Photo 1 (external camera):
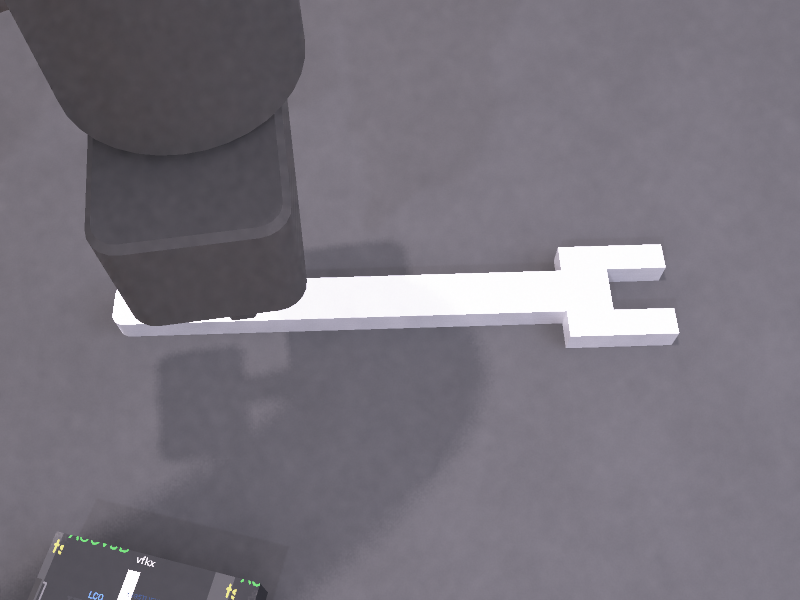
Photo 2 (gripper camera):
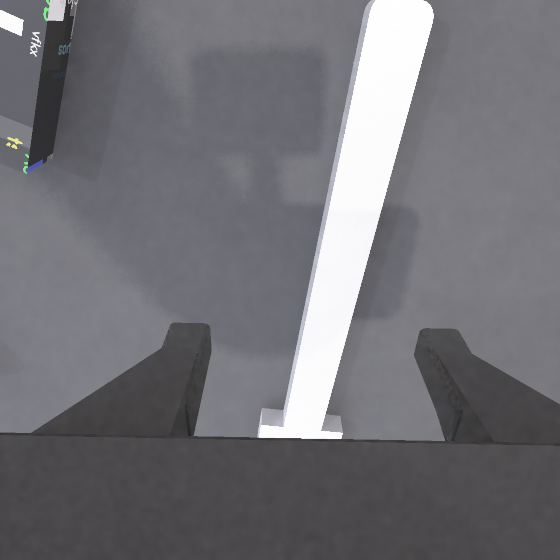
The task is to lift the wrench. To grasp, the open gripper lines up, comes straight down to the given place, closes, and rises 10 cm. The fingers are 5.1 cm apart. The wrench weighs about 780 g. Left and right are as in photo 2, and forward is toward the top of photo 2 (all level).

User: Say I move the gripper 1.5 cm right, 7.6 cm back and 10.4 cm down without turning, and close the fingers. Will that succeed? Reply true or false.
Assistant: true

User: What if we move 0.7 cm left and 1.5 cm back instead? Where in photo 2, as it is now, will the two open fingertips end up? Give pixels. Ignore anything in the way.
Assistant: [191, 382] and [382, 386]

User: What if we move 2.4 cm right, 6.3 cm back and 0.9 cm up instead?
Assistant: [303, 519] and [470, 522]

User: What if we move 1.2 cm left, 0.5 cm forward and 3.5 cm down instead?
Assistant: [188, 255] and [351, 259]

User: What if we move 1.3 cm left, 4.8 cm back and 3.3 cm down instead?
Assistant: [198, 384] and [336, 387]
